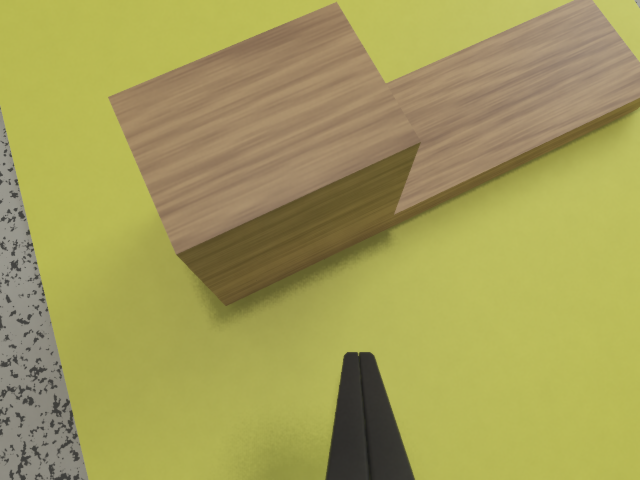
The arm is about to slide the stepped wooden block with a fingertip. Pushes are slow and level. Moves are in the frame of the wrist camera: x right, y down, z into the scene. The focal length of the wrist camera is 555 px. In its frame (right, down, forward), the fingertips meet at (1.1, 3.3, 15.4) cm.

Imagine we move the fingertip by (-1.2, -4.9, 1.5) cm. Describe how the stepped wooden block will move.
It slides, and turns clockwise by about 10° (seen from above).
